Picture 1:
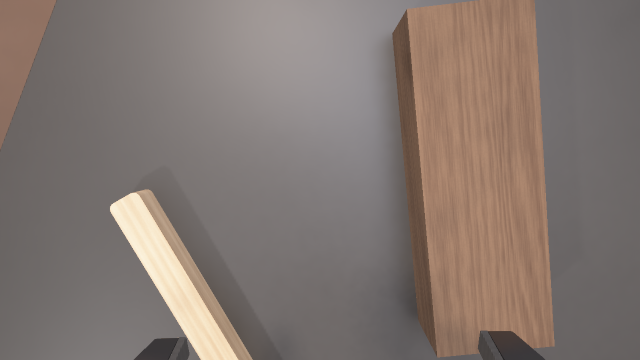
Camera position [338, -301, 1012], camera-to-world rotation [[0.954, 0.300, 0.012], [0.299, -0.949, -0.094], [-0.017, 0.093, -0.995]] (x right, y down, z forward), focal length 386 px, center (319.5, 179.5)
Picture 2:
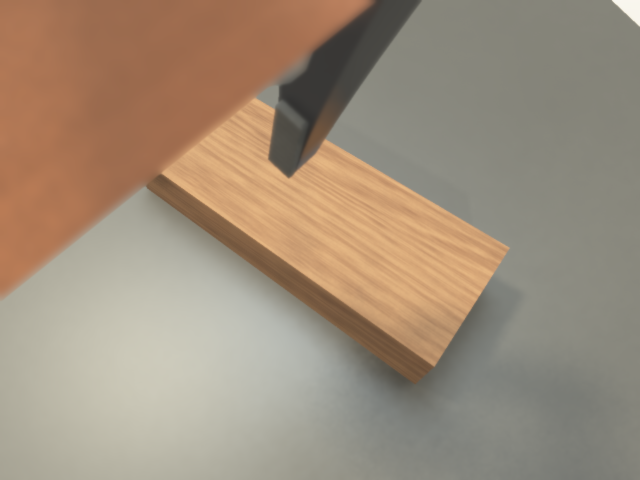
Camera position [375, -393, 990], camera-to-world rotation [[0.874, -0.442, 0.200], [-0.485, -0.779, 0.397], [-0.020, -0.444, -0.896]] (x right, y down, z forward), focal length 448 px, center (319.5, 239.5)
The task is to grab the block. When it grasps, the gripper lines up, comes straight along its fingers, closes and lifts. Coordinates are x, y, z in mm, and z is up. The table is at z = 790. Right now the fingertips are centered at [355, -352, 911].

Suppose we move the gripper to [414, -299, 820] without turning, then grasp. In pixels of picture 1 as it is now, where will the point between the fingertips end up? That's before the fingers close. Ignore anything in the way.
[474, 185]

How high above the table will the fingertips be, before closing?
30 mm

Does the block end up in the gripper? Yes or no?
Yes
